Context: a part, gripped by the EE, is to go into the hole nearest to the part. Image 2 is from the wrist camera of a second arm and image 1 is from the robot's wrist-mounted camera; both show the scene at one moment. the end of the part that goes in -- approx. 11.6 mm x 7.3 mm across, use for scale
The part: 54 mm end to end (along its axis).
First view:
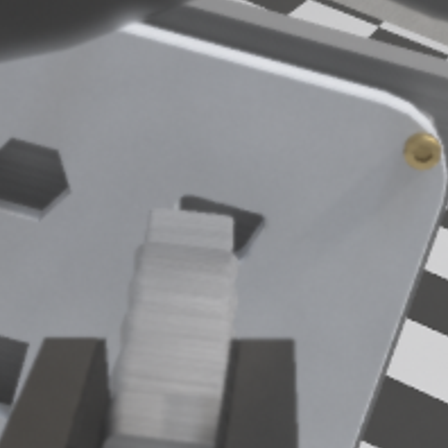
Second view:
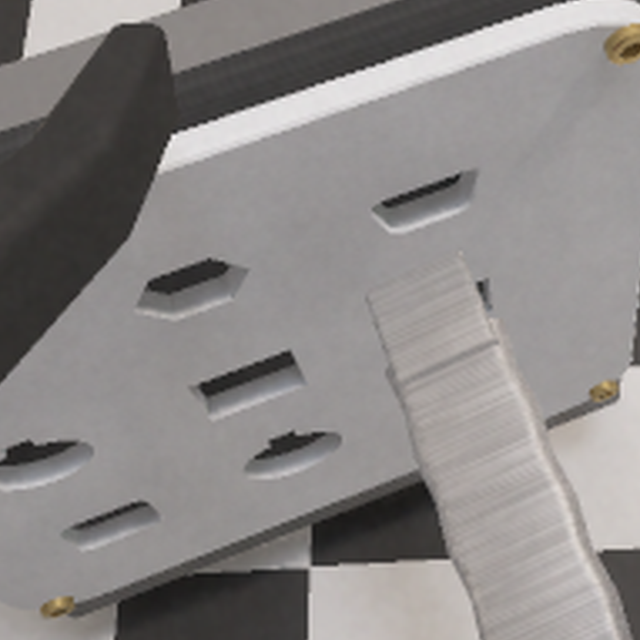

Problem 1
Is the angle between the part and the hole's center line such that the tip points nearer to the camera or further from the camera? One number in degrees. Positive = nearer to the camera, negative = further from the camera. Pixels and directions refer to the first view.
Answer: -3.4
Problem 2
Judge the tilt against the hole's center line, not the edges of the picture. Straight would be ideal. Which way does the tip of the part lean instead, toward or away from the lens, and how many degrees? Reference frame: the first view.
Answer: Away from the lens, 3.4°
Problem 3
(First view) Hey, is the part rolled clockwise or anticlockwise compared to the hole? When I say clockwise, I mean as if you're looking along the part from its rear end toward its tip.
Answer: Anticlockwise
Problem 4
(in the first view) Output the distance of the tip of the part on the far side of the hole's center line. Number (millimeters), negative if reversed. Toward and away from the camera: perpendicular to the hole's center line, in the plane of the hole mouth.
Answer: -4.8
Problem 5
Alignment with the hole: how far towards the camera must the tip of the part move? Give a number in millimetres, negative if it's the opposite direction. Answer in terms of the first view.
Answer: -4.8
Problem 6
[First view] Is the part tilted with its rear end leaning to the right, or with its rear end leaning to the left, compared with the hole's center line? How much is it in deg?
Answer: 0.5° right
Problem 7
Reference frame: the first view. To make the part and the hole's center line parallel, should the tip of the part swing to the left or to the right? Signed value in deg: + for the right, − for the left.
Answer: +0.5
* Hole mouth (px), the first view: [216, 231]
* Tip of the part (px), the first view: [189, 234]
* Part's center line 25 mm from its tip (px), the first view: [179, 321]
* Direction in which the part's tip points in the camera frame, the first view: [0.02, -0.25, 0.97]
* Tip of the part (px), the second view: [419, 282]
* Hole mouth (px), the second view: [429, 204]
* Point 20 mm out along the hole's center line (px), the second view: [489, 355]
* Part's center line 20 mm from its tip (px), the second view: [482, 445]
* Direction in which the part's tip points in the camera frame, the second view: [-0.37, -0.76, 0.53]
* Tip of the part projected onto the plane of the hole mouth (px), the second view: [388, 202]
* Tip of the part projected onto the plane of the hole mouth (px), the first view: [193, 199]
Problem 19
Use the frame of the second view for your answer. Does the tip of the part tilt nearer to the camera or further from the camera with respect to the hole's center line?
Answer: Further
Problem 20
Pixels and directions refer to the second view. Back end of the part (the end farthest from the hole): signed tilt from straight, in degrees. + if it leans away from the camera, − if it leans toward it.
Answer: -3.5°
